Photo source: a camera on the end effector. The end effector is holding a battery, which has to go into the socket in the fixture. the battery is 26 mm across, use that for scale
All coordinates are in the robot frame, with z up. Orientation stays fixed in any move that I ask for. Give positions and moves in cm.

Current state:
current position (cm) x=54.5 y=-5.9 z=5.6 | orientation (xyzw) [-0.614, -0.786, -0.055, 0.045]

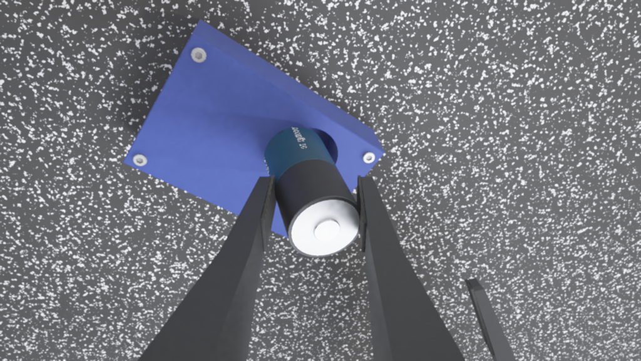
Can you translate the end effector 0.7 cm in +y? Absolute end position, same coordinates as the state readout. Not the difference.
x=54.5 y=-5.2 z=5.6
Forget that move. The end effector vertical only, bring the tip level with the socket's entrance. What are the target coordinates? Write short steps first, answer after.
Now at x=54.5 y=-5.9 z=5.6
Move by x=0.0 y=0.0 z=-0.5
x: 54.5 + 0.0 = 54.5
y: -5.9 + 0.0 = -5.9
z: 5.6 - 0.5 = 5.1
So: x=54.5 y=-5.9 z=5.1
